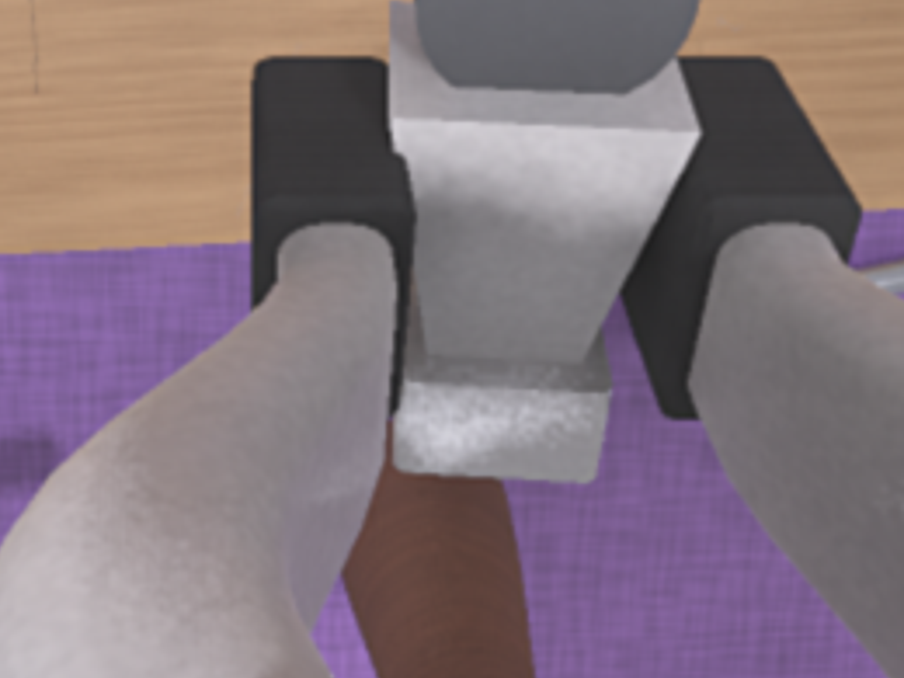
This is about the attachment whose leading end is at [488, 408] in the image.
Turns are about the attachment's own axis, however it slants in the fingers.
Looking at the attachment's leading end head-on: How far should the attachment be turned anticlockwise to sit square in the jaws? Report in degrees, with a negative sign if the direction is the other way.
-5
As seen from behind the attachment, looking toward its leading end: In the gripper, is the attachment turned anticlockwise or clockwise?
clockwise
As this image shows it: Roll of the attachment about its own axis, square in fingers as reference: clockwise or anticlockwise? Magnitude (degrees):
5 deg clockwise
